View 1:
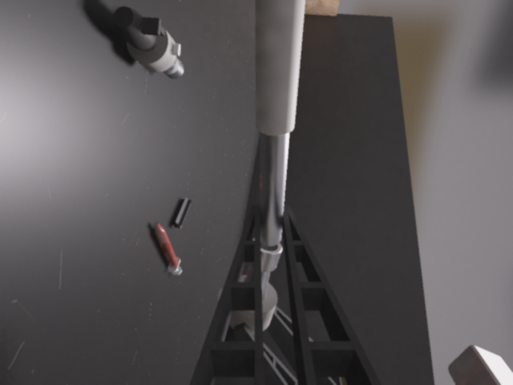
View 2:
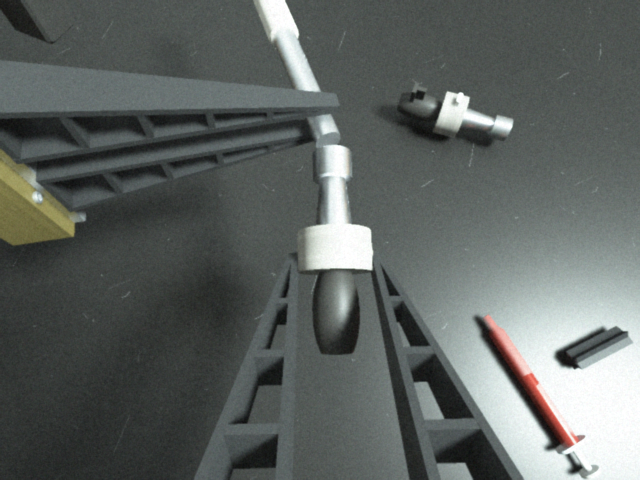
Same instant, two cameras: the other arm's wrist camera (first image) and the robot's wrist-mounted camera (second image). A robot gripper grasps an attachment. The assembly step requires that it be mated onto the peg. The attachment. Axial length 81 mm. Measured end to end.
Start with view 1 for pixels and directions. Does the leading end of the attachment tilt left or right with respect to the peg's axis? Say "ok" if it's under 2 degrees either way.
Right

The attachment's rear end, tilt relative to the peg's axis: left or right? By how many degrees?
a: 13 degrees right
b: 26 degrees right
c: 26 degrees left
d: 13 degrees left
d

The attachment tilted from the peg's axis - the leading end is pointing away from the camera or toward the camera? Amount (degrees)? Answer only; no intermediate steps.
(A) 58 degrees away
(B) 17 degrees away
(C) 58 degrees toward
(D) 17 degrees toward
B

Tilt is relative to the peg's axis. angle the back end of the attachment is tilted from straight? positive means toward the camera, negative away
+17°
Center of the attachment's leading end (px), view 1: (267,244)
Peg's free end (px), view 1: (270,237)
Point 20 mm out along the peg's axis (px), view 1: (269,260)
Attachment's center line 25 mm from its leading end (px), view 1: (256,280)
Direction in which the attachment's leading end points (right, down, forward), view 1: [0.23, -0.89, -0.40]
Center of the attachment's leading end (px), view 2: (331,153)
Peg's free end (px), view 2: (328,141)
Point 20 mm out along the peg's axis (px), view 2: (344,179)
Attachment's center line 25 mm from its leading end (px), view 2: (333,210)
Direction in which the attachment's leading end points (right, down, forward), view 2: [-0.02, -0.98, 0.18]
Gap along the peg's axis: 5.3 mm
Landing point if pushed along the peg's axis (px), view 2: (327,143)
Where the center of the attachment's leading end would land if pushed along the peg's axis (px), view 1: (267,237)
